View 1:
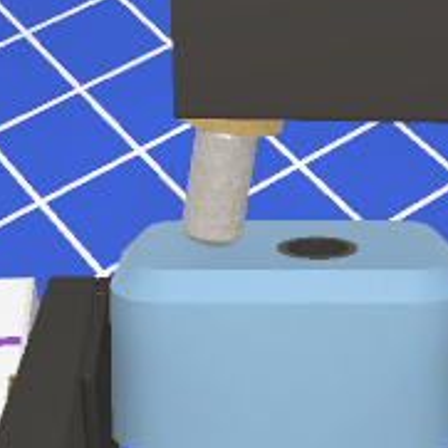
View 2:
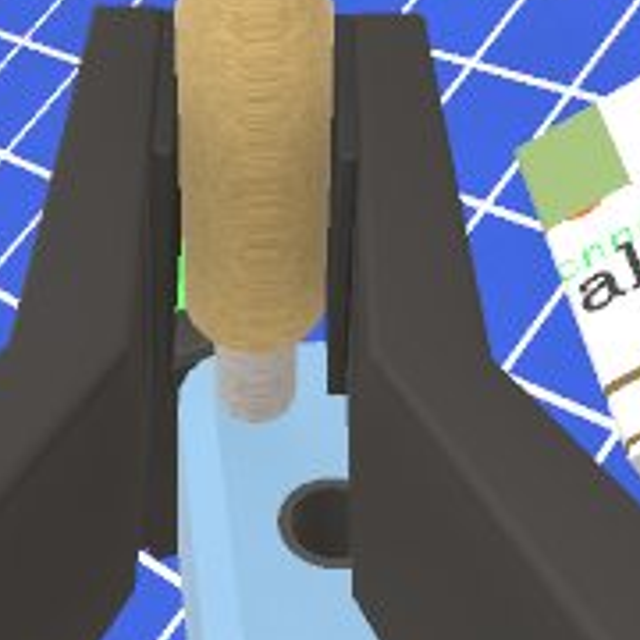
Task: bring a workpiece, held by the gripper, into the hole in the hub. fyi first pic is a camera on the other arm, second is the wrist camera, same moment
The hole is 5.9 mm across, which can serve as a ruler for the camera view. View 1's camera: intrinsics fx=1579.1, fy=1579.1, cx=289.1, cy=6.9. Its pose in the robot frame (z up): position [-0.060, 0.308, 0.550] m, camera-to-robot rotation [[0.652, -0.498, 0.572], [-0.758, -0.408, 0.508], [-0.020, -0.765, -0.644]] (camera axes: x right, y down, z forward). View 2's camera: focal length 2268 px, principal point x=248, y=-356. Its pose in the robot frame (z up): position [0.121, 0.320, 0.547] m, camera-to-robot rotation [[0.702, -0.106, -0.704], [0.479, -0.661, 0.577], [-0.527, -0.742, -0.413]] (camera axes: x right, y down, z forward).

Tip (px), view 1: x=210, y=239
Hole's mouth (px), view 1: x=317, y=248
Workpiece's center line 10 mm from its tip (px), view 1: x=227, y=132
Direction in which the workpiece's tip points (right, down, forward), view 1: [-0.16, 0.97, 0.16]
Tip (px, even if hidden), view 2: x=256, y=395
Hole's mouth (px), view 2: x=334, y=522
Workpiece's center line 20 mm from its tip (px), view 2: x=255, y=202
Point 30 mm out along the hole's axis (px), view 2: x=353, y=161
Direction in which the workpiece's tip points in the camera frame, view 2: [0.00, 0.81, 0.58]
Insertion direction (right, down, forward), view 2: [-0.02, 0.89, 0.45]
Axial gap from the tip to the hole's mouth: 2.0 mm
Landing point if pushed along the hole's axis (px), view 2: x=255, y=416
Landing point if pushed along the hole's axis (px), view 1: x=210, y=260

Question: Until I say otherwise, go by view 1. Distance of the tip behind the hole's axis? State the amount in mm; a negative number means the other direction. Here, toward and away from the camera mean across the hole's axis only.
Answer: -4.0

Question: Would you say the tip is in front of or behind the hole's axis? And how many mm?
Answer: In front, 4.0 mm

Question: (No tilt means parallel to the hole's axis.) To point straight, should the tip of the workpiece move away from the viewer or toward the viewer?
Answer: toward

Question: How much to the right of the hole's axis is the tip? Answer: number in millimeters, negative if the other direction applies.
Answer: -9.7

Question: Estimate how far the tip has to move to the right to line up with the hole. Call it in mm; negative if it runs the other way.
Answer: 9.7

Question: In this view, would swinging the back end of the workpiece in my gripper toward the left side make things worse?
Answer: No

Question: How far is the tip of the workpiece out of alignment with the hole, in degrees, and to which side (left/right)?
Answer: 9 degrees, left

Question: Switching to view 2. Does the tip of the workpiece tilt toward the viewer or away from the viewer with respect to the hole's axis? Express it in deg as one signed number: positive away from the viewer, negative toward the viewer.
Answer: 9
